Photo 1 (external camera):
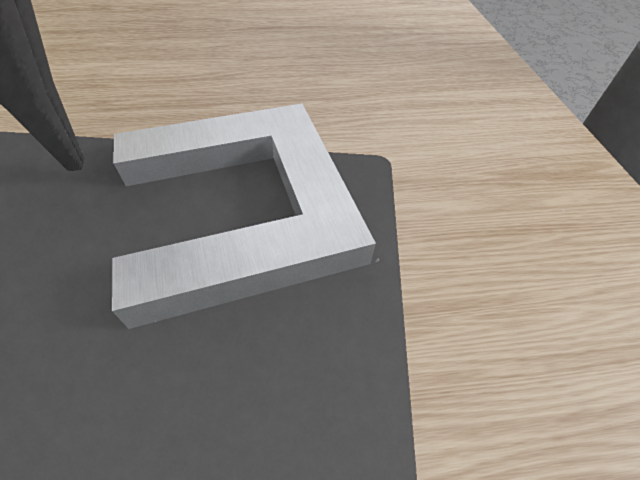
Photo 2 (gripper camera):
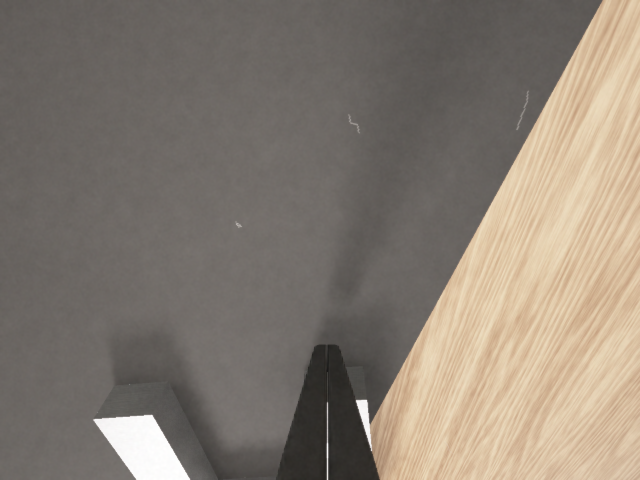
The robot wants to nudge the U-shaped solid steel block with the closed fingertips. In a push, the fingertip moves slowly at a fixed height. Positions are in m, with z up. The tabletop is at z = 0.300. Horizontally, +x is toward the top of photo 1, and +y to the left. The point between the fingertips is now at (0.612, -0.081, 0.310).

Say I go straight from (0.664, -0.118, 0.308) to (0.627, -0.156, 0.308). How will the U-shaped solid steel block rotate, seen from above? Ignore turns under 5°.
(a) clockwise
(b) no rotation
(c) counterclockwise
b
